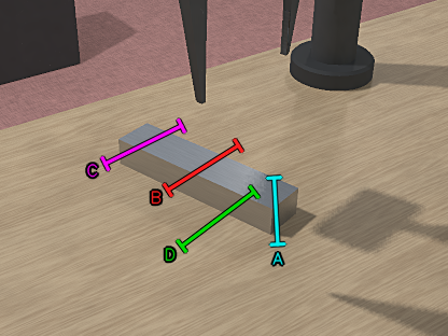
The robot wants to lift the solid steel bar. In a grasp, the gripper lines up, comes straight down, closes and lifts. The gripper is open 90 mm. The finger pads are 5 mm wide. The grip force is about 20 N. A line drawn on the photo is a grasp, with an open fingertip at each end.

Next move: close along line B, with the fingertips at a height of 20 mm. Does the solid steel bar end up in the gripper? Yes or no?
Yes
